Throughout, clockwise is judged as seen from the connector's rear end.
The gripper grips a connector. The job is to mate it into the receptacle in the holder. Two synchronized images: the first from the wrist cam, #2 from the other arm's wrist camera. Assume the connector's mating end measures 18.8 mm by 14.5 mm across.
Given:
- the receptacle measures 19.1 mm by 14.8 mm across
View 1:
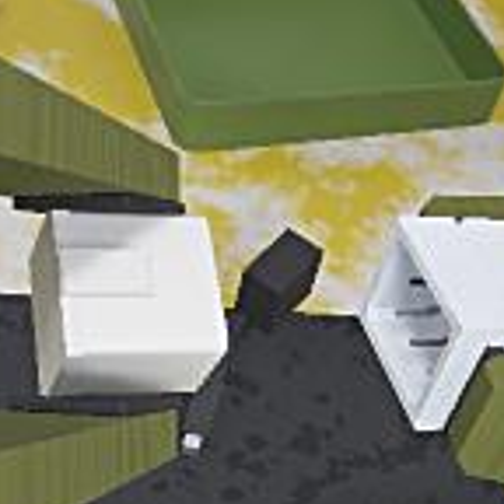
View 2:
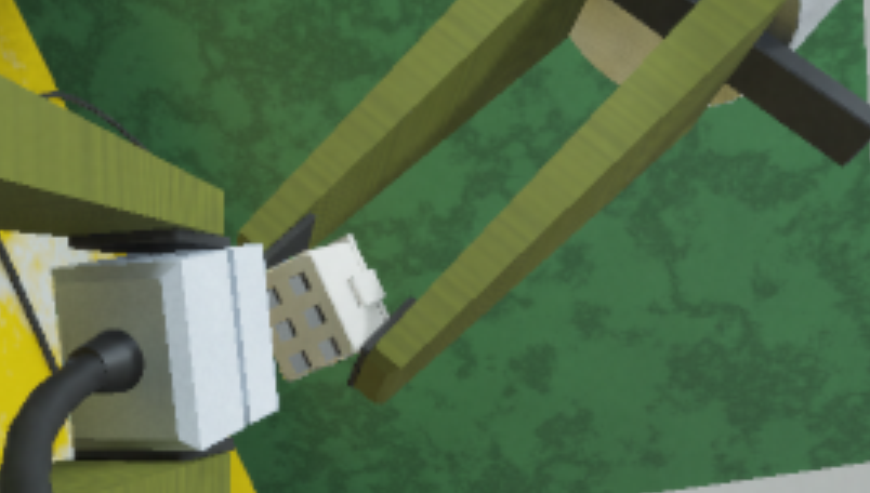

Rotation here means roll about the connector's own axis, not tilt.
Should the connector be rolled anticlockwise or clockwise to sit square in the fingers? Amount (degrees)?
Clockwise, 27 degrees
